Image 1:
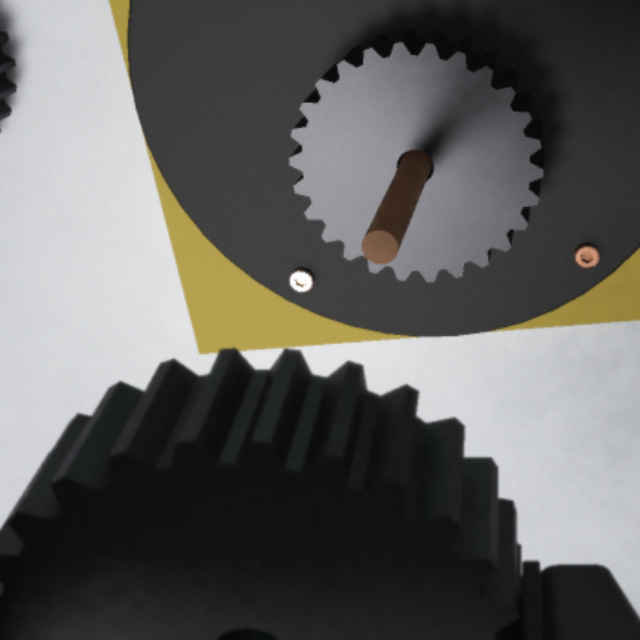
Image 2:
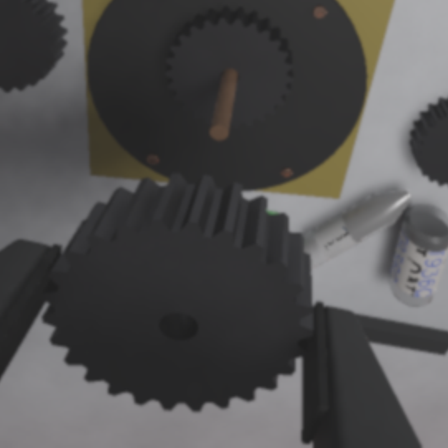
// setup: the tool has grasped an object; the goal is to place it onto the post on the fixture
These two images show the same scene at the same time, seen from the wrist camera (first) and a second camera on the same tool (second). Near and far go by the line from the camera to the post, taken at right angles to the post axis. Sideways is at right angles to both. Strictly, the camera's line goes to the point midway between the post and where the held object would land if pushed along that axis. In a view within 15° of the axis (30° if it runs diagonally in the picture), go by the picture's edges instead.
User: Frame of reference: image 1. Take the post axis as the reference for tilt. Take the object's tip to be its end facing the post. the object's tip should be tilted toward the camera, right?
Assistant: no
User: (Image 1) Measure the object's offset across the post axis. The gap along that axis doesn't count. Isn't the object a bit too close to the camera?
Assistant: No
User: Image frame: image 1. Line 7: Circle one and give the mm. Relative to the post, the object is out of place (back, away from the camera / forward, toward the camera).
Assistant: Back, away from the camera, 6.6 mm
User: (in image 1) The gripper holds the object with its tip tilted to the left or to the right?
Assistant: The tip is tilted to the left.
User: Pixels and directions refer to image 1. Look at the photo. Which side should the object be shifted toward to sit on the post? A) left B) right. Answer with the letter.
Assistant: A
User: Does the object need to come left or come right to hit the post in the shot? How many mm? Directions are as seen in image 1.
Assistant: Left, 3.0 mm
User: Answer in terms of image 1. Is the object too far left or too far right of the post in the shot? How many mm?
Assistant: Right, 3.0 mm
